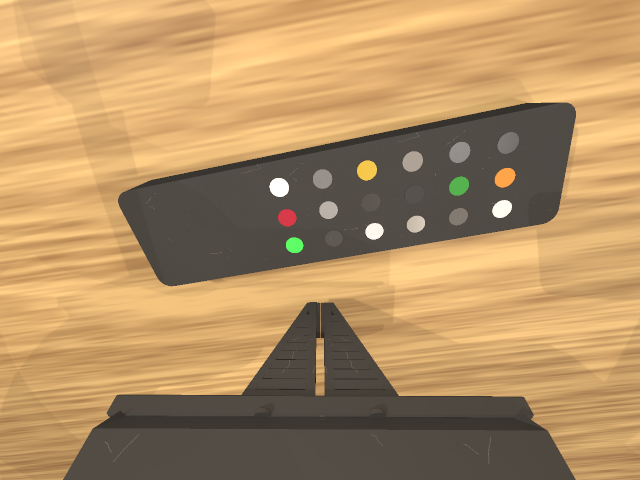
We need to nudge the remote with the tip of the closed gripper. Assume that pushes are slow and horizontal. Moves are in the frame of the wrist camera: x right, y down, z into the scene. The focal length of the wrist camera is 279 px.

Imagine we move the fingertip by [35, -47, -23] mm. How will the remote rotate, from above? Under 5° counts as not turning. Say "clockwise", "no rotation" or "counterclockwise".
counterclockwise
